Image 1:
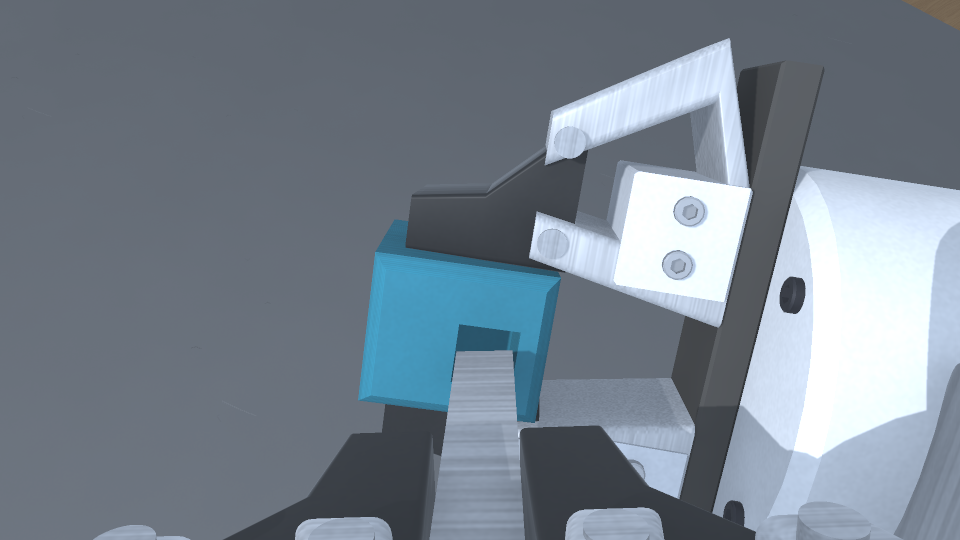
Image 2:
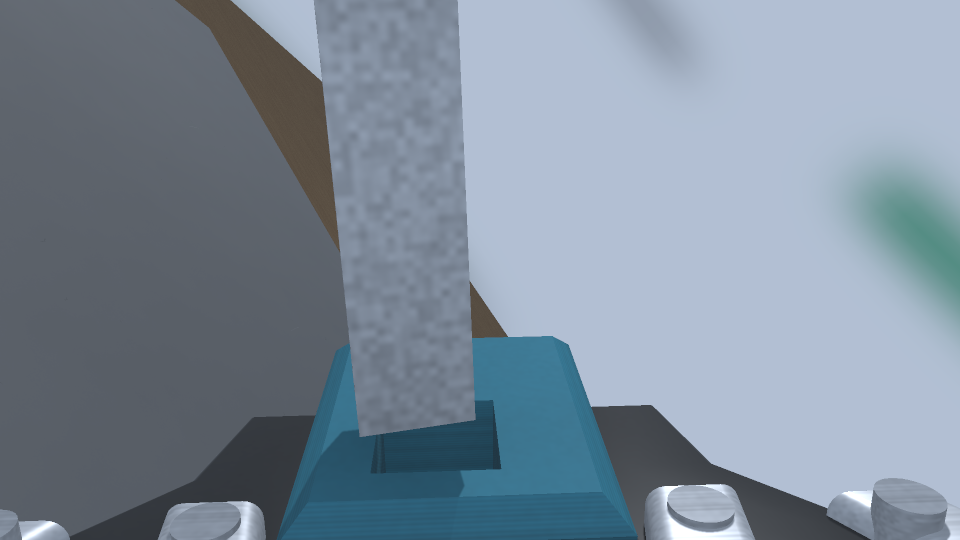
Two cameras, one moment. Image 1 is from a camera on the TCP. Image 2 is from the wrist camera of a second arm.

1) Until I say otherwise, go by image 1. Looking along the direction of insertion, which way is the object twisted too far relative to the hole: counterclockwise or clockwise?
counterclockwise

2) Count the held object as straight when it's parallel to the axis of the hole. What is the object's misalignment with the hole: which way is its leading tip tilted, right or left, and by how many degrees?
Right, 2 degrees

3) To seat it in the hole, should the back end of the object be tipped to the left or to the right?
right

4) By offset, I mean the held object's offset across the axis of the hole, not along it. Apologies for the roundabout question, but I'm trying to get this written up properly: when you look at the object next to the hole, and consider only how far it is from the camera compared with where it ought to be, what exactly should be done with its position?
Move it closer to the camera

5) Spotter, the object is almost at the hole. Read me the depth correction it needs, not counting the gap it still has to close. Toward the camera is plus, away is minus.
+2 mm

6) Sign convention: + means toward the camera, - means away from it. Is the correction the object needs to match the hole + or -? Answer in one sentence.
The correction is +.
